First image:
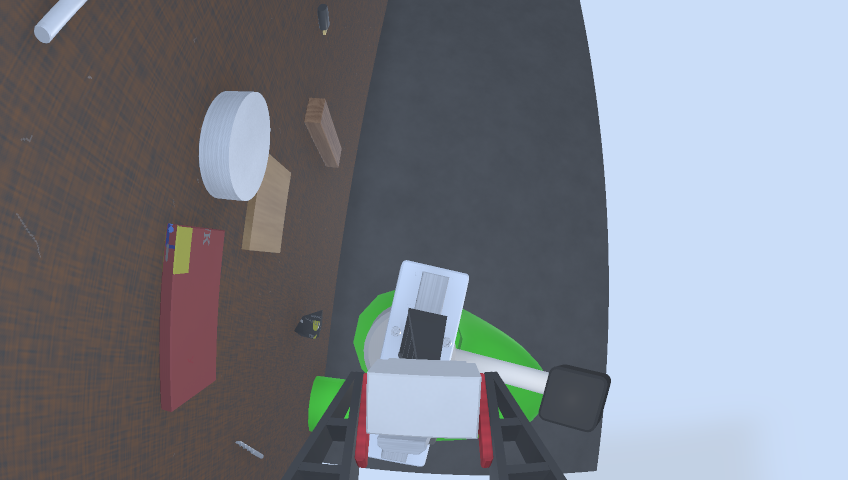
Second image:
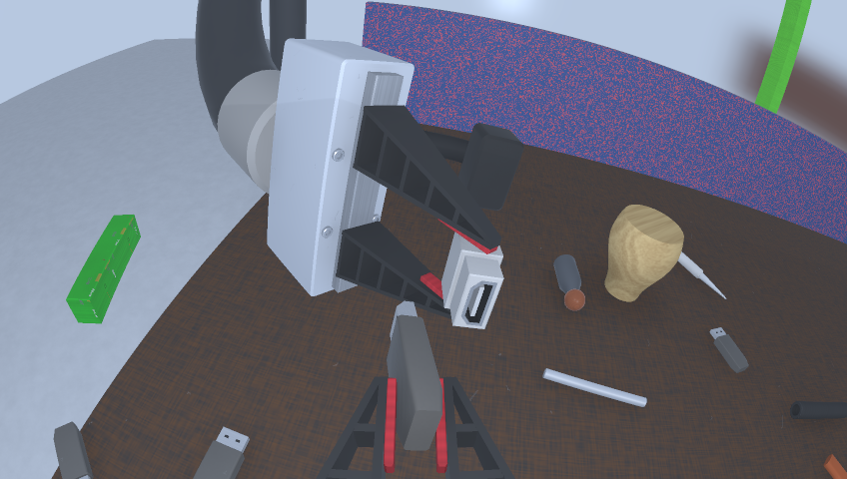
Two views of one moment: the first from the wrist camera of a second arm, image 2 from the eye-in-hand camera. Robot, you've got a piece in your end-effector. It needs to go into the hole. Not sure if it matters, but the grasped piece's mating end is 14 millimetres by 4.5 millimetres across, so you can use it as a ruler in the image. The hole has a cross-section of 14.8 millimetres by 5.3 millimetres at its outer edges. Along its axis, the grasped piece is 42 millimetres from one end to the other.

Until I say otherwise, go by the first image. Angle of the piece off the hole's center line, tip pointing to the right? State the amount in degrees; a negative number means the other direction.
-8

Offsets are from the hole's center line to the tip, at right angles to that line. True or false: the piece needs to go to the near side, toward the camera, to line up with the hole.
True

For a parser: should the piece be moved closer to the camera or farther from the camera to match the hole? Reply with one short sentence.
It should be moved closer to the camera.

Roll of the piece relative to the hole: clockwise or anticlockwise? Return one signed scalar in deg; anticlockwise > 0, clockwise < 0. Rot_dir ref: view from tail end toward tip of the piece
-3

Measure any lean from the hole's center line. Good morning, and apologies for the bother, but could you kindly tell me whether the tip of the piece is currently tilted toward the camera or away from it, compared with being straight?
Away
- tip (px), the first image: [401, 446]
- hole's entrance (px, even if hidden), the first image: [426, 378]
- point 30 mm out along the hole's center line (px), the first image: [429, 357]
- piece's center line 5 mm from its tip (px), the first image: [405, 439]
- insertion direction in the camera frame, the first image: [-0.04, -0.10, -0.99]
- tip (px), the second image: [400, 321]
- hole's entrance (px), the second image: [477, 303]
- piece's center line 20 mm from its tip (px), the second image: [409, 365]
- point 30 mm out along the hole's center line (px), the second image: [494, 381]
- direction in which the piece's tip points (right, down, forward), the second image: [-0.15, -0.38, 0.91]
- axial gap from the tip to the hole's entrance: 4.4 mm
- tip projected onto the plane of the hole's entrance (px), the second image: [400, 311]
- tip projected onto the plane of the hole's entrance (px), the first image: [399, 452]
